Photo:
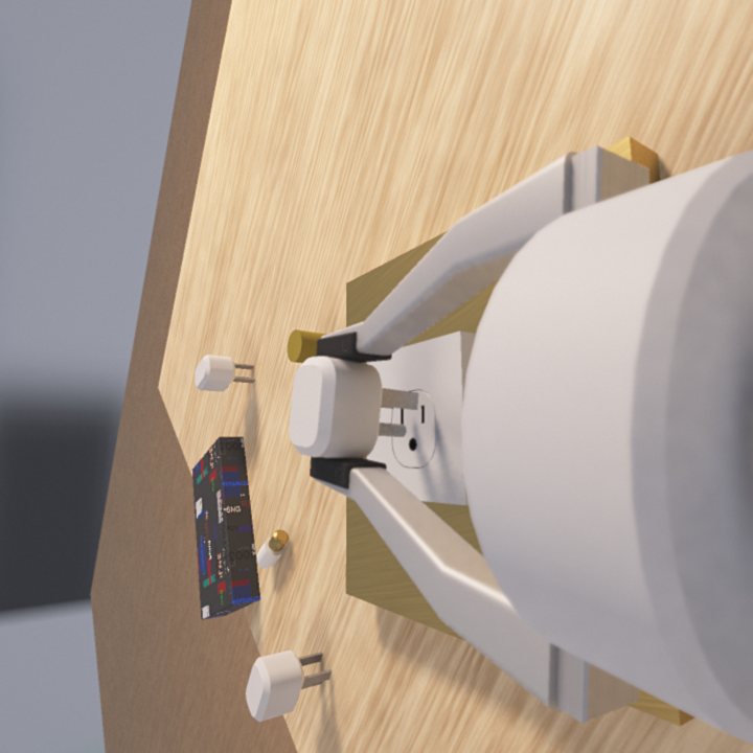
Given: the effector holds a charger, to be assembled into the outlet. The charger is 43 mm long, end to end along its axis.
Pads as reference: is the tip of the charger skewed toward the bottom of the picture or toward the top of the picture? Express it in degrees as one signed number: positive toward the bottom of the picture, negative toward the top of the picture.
2
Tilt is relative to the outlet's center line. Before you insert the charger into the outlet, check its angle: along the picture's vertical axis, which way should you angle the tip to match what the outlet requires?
Up
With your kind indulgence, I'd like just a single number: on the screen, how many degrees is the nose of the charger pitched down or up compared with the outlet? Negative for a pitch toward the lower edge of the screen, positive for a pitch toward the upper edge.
-2°
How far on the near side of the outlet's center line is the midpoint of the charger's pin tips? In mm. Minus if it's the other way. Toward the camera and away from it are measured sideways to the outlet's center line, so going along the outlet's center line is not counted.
3.0
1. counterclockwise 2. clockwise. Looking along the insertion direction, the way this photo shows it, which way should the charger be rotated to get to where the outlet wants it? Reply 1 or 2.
1
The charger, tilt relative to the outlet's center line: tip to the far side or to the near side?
far side
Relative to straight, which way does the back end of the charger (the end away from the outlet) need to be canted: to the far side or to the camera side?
Far side
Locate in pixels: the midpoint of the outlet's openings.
(412, 428)
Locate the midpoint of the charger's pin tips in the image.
(404, 414)
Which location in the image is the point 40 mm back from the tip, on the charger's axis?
(313, 406)
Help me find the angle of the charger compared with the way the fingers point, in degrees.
81°
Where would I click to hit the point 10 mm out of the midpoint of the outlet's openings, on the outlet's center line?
(391, 428)
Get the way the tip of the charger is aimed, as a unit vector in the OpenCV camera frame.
[0.76, 0.12, 0.64]
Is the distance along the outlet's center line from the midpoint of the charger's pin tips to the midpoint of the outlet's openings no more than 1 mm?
no
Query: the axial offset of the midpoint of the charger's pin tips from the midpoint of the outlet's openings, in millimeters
6.5 mm
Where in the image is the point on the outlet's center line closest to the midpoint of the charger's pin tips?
(399, 428)
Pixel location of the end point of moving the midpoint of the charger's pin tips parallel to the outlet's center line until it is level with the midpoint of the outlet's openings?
(417, 415)
